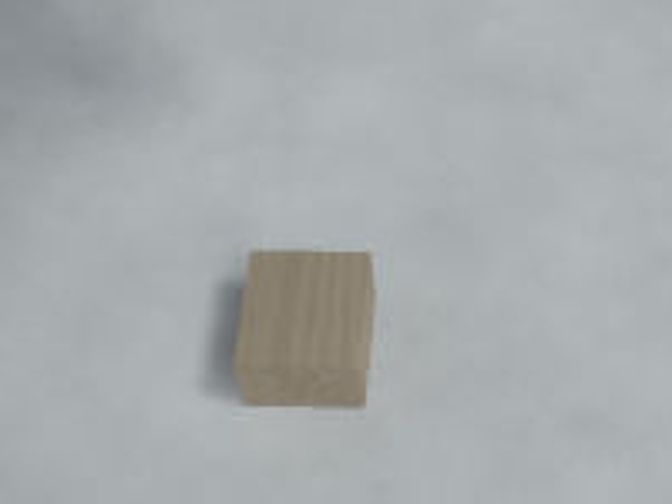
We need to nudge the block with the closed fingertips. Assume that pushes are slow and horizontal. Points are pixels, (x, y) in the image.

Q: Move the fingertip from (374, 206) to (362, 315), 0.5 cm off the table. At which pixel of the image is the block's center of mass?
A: (307, 328)

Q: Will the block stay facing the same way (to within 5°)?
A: No.
